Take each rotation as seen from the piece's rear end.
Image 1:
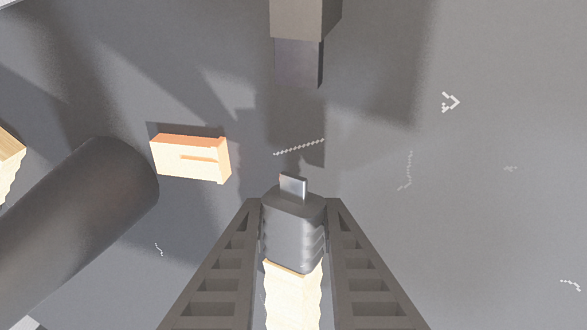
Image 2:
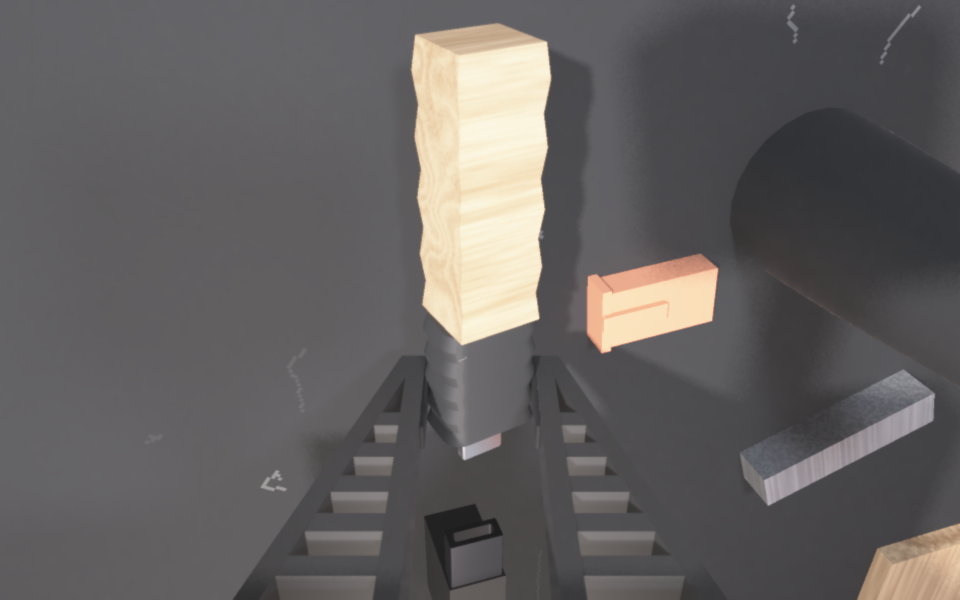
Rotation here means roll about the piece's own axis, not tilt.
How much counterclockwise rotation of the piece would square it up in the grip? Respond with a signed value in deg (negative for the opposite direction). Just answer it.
-30.4
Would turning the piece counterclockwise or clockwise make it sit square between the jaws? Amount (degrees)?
30.4° clockwise
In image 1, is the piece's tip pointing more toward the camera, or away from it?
toward
